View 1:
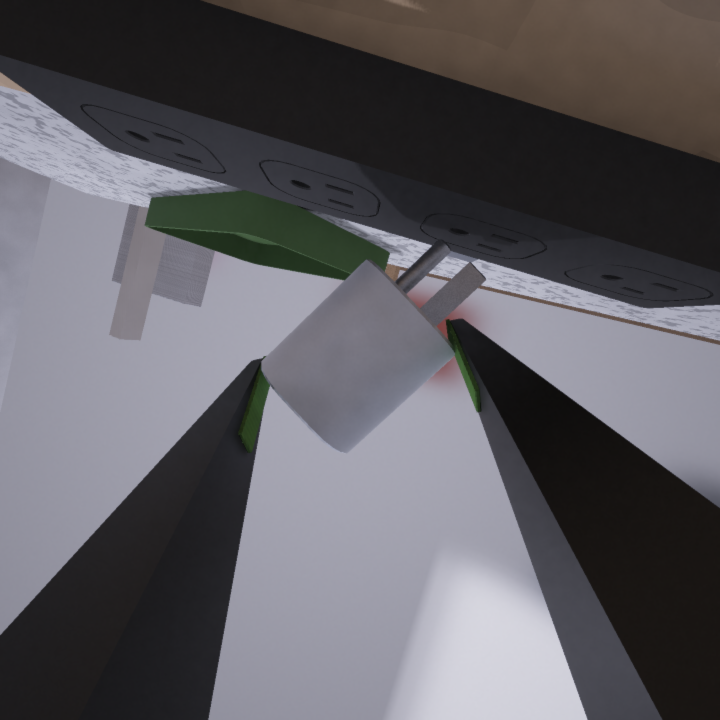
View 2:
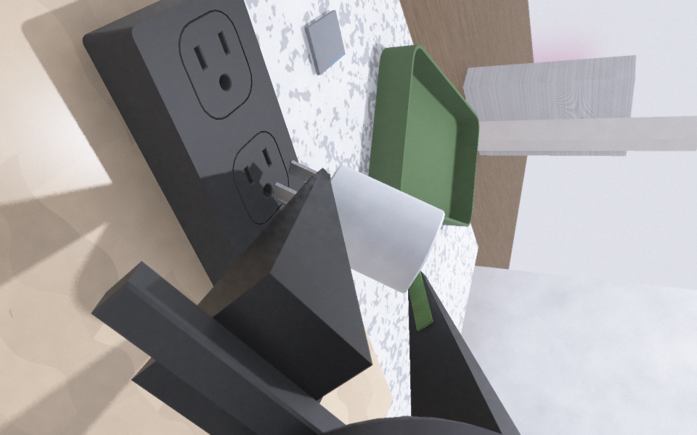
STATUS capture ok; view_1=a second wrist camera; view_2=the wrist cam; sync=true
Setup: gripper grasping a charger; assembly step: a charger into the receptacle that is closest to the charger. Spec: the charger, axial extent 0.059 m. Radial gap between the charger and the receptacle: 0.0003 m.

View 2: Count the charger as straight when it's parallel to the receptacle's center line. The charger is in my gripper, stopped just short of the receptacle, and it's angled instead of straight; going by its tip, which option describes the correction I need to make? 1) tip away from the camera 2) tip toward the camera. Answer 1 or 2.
1
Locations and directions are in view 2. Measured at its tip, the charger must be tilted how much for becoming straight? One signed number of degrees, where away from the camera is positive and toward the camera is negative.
+21°
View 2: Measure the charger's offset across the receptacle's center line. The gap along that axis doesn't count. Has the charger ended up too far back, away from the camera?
Yes
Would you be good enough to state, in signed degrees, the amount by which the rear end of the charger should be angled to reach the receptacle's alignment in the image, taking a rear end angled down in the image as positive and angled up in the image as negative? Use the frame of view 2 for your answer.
-23°
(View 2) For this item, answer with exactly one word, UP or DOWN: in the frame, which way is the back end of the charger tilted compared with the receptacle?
DOWN
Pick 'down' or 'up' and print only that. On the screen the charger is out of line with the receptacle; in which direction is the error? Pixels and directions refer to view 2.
down
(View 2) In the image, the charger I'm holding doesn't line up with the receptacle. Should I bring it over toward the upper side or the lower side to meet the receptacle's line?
upper
